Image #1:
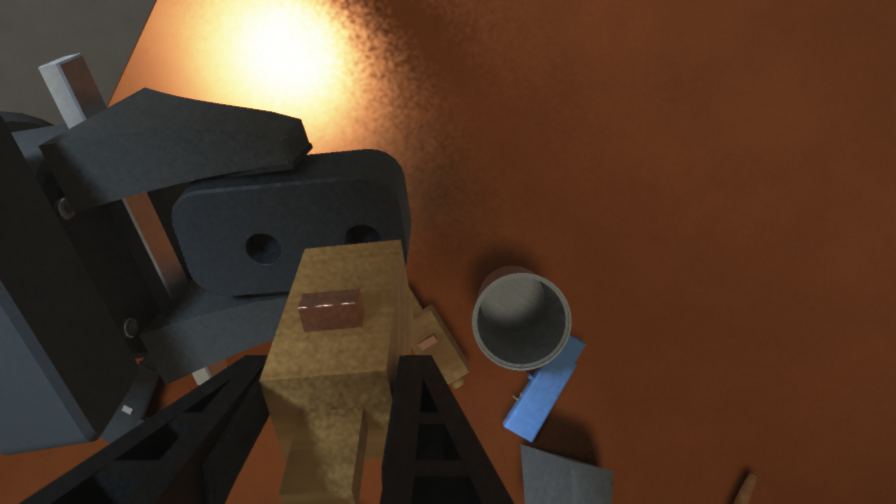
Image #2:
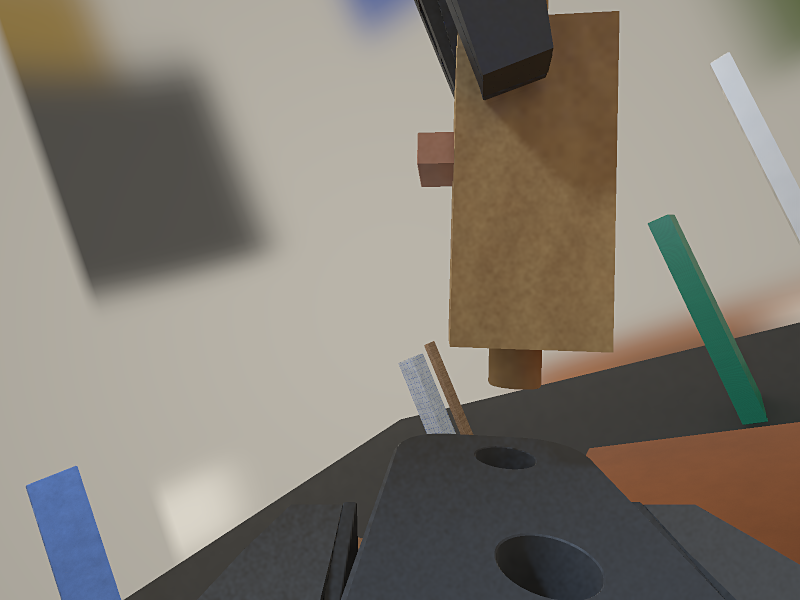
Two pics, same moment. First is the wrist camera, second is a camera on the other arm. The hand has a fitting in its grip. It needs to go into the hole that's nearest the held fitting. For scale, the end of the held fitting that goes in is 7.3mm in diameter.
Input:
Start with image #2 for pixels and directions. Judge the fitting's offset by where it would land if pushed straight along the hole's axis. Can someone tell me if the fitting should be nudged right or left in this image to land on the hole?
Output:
It should be nudged left.
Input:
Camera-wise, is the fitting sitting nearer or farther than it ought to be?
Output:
farther
